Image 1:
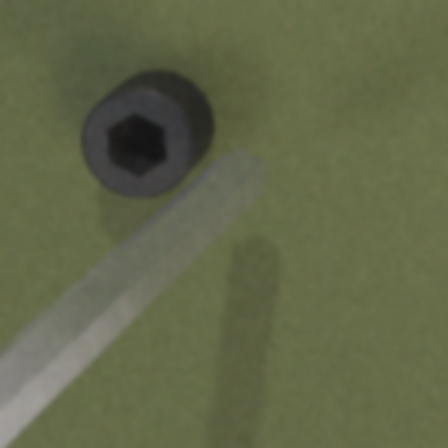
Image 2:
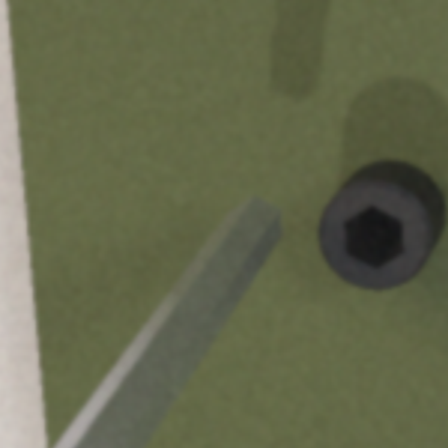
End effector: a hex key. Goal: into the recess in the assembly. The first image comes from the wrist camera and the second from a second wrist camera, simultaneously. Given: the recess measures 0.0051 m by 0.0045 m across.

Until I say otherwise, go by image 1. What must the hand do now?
Swing the hex key's tail end 2° right, pivoting on its tip. Move the hex key 0.8 cm left and 0.2 cm up in the image. Then slide it straight in.
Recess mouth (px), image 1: (136,144)
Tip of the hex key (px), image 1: (242,174)
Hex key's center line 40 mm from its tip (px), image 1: (43,357)
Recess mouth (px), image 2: (374,237)
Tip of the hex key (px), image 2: (257,221)
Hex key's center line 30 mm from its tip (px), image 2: (146,381)
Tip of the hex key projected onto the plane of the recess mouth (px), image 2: (263,214)
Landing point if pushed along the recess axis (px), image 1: (247,168)

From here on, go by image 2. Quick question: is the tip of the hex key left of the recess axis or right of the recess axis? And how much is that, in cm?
Left, 0.8 cm
